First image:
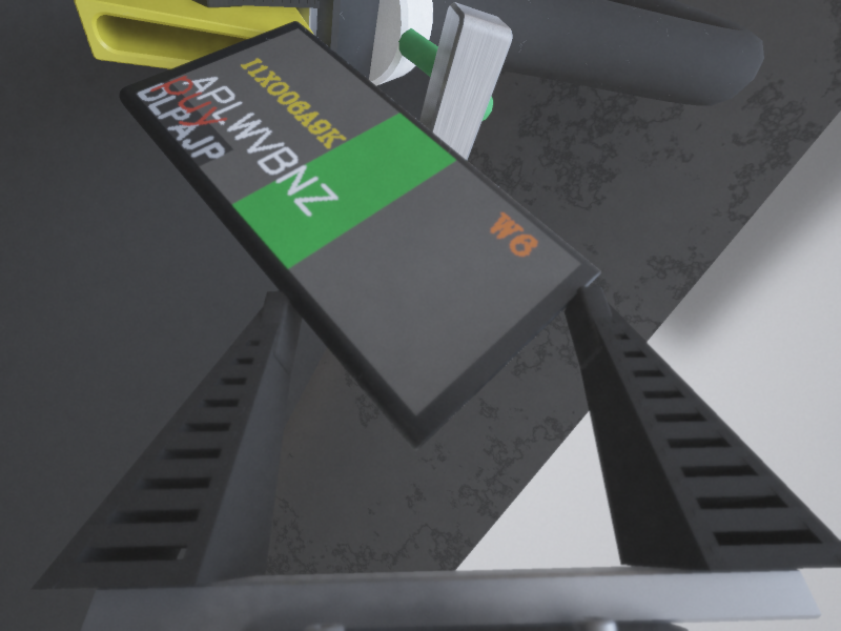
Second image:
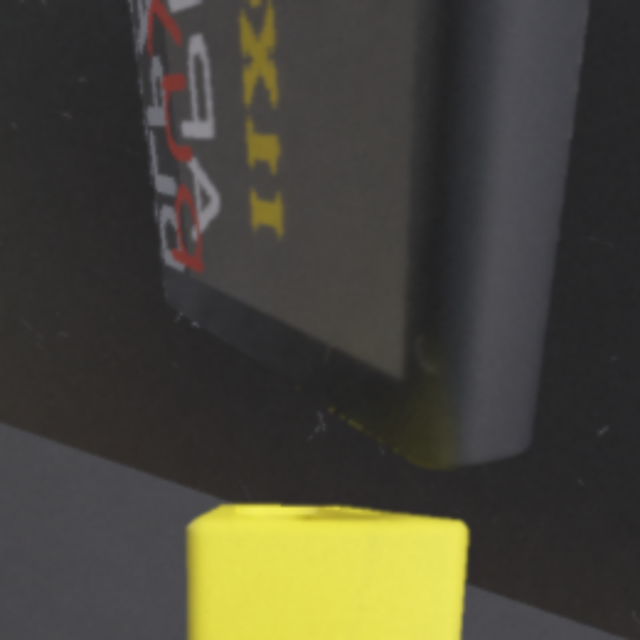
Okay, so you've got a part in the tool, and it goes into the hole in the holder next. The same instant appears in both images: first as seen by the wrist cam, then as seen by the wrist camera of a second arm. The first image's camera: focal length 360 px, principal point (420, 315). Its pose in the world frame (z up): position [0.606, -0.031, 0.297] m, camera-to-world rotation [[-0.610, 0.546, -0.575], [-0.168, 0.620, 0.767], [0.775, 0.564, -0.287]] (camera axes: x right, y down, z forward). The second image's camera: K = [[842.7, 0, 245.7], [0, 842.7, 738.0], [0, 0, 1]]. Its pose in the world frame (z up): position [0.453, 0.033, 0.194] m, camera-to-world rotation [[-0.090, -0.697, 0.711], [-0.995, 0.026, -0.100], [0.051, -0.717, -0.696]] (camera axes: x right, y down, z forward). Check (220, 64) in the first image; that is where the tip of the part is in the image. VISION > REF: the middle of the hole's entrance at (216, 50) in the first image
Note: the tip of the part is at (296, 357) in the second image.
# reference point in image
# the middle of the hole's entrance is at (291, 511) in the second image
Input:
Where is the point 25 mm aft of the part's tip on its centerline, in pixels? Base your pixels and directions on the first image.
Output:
(263, 105)

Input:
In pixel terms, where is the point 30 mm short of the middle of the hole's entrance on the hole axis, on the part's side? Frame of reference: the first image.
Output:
(226, 86)

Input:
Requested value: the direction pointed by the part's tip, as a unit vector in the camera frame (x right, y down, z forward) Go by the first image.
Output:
[-0.67, -0.69, 0.26]

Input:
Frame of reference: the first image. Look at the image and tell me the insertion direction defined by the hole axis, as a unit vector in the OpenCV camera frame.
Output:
[-0.39, -0.75, 0.52]

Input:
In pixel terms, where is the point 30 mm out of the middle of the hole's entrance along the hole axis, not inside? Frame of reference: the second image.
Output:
(297, 152)

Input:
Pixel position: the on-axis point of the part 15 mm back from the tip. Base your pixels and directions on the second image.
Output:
(289, 160)

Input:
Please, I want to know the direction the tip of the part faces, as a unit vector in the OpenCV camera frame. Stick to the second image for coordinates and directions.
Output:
[0.08, 0.79, 0.61]

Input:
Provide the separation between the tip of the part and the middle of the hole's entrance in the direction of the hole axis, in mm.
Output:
14

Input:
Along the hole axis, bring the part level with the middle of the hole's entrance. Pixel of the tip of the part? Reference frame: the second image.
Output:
(293, 511)

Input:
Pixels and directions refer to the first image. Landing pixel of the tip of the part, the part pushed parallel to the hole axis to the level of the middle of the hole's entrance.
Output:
(216, 49)

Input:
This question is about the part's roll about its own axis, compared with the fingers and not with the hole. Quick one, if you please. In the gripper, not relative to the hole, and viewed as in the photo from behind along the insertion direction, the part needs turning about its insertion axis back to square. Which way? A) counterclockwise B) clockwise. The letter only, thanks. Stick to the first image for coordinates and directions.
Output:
A

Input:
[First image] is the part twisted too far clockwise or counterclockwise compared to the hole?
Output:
counterclockwise

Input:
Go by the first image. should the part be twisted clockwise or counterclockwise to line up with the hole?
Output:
clockwise

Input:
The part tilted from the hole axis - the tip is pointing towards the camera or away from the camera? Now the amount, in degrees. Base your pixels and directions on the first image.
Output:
8 degrees towards

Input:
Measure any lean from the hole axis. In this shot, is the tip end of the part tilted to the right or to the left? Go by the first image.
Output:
It's tilted to the left.

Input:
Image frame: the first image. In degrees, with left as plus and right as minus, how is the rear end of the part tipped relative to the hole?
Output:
-21°

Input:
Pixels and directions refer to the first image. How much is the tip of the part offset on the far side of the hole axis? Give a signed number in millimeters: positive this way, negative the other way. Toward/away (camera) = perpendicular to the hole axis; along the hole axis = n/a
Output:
0

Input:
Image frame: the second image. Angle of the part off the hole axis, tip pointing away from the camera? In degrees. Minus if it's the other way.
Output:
22

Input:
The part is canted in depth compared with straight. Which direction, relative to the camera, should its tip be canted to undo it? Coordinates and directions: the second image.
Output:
Toward the camera

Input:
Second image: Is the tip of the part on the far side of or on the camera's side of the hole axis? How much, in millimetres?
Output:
0 mm
